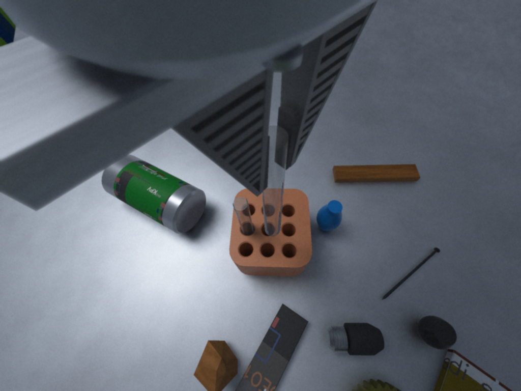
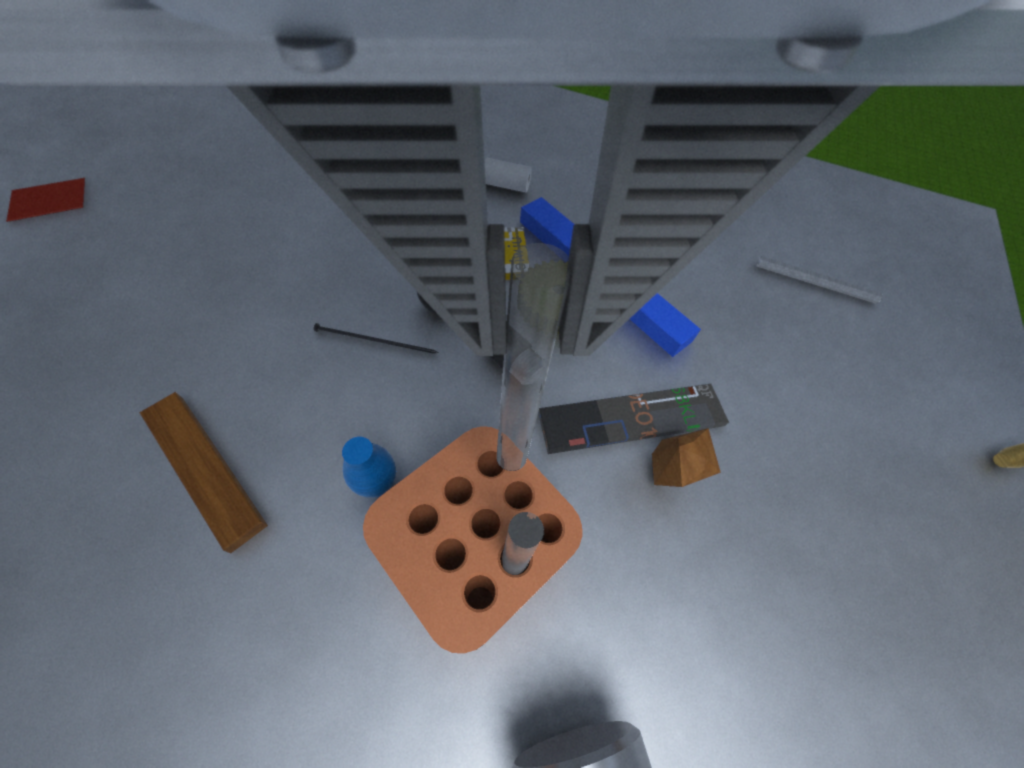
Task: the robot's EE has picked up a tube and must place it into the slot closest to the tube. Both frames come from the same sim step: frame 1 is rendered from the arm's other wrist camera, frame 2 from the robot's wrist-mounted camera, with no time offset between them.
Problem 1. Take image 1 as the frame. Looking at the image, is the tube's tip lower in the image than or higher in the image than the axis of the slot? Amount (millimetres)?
3 mm higher
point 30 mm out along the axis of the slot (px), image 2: (525, 466)
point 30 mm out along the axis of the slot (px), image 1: (266, 237)
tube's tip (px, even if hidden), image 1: (272, 229)
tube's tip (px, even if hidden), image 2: (511, 457)
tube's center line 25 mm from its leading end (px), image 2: (517, 422)
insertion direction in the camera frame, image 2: [-0.06, 0.51, 0.86]
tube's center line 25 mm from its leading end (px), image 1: (272, 212)
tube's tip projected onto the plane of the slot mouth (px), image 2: (506, 492)
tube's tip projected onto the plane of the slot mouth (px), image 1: (272, 245)
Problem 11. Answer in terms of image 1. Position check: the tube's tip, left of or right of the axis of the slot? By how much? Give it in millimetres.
4 mm right
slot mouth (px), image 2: (518, 494)
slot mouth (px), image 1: (267, 249)
